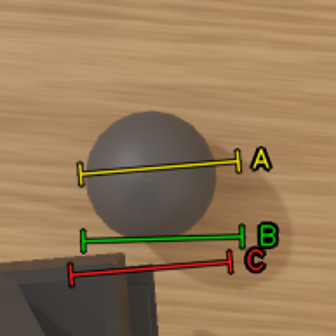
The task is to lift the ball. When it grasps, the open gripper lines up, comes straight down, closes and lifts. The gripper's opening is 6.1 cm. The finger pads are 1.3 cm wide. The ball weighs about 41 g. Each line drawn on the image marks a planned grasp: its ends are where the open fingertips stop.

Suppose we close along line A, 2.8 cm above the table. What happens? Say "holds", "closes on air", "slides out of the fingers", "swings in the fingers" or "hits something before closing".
holds
